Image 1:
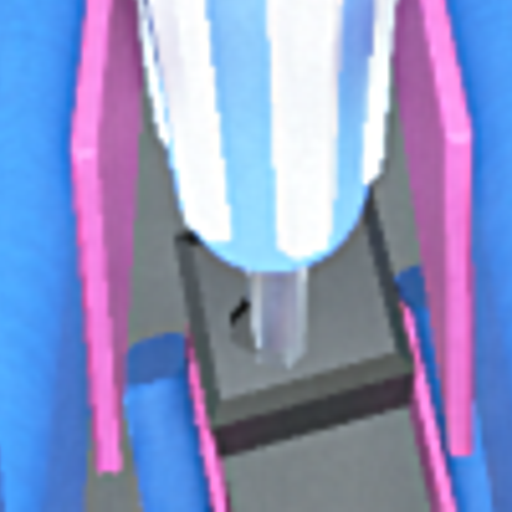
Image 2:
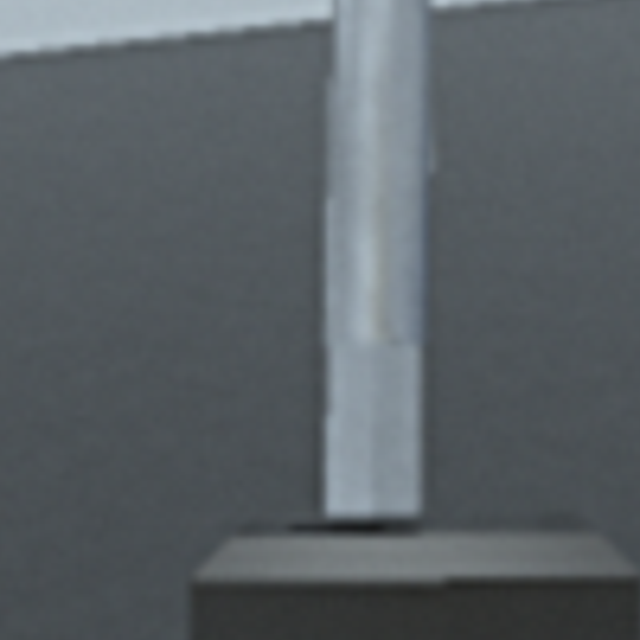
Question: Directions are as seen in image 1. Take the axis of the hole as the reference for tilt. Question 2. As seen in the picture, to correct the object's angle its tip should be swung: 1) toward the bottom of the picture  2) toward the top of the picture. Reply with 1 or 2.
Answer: 2

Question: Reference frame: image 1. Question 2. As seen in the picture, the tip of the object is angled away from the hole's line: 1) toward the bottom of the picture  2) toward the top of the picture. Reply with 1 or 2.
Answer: 1

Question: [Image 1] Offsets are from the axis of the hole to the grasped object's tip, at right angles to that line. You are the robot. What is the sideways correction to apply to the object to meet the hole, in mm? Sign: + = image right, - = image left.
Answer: -2.7 mm

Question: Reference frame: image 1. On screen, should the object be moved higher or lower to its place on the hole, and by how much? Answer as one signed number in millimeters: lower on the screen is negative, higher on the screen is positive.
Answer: +1.9 mm
